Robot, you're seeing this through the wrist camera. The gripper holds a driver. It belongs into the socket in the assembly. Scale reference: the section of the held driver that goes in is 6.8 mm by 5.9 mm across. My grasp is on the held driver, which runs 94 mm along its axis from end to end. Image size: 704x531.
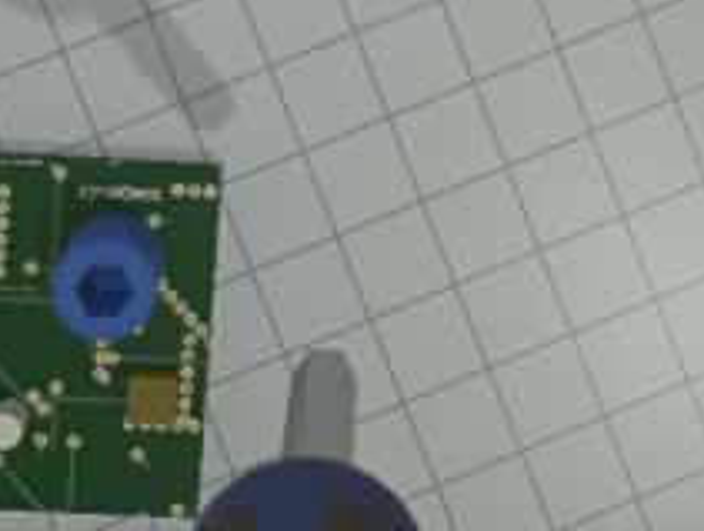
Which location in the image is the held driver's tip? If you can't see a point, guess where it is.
[324, 375]

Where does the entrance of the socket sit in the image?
[104, 291]

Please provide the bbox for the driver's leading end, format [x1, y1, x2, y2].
[297, 350, 351, 401]

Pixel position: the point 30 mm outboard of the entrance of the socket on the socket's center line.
[57, 410]

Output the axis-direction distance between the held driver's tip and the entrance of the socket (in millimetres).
25 mm

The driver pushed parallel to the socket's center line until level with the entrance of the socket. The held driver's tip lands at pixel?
[324, 281]

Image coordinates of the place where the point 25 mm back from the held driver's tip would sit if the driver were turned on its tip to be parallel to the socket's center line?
[324, 507]

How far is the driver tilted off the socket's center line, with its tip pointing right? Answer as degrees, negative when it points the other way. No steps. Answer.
3

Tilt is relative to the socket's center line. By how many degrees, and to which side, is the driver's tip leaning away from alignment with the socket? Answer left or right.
3 degrees, right

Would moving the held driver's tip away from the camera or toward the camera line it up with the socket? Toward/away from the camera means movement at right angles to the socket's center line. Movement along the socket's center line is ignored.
away

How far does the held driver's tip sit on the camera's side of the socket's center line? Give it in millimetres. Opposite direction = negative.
6
